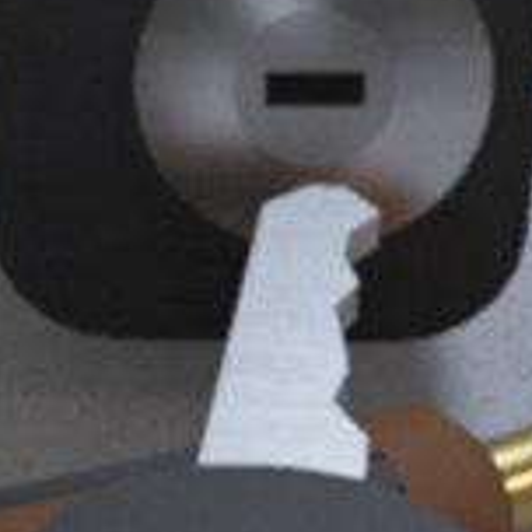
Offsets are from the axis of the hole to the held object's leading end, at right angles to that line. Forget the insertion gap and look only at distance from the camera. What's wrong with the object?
Too far from the camera.
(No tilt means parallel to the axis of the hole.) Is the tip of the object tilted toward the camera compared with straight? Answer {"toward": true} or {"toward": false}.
{"toward": true}
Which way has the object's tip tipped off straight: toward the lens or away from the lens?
Toward the lens, by 5°.
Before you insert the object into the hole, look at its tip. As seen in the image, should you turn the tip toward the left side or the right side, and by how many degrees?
The left side, 8 degrees
